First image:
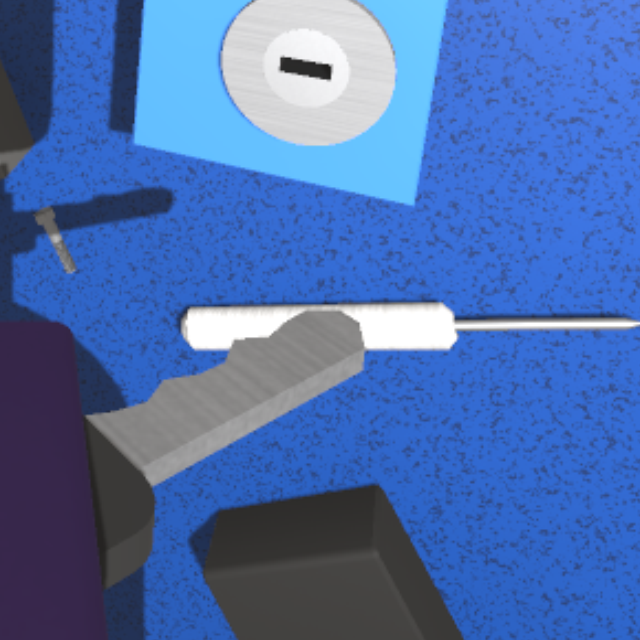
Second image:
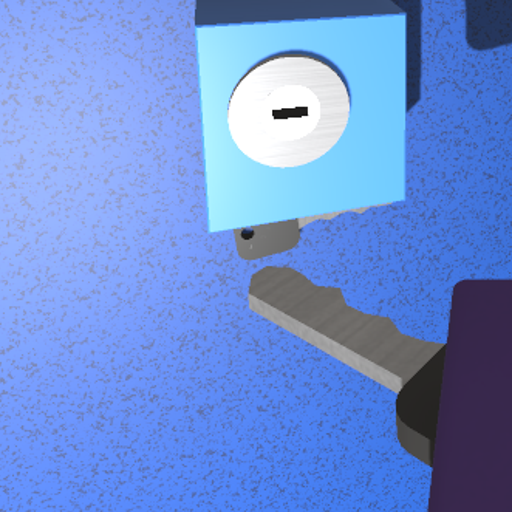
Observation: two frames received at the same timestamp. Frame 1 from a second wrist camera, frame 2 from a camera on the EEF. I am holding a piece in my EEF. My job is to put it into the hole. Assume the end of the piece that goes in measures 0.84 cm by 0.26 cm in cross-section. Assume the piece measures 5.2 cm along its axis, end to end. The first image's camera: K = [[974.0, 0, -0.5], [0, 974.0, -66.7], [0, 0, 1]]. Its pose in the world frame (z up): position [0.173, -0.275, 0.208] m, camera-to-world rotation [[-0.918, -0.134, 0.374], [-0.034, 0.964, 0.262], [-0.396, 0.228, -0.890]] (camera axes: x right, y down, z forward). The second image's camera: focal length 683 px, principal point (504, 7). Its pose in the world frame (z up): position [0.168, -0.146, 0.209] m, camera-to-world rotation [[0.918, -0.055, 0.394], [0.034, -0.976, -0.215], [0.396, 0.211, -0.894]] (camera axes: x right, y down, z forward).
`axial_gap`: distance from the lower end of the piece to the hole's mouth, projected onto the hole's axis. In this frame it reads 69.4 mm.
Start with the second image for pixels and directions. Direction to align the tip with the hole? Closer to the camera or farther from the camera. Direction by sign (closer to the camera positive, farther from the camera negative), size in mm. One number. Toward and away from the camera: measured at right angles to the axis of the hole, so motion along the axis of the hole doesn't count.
-3
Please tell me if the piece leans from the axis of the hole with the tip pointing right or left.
left
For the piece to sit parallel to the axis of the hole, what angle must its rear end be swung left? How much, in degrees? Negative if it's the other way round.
33.4
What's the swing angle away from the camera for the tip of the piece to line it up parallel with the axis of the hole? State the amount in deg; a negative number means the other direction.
5.9
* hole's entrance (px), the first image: (305, 68)
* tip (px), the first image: (348, 327)
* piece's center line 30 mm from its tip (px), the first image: (129, 438)
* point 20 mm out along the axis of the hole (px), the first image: (290, 113)
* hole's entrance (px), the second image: (290, 112)
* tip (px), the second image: (259, 278)
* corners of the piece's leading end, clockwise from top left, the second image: (251, 275), (265, 266), (267, 281), (253, 290)
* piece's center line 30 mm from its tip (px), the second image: (413, 359)
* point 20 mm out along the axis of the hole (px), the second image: (301, 144)
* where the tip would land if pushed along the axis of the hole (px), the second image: (237, 115)
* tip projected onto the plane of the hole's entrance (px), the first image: (380, 86)
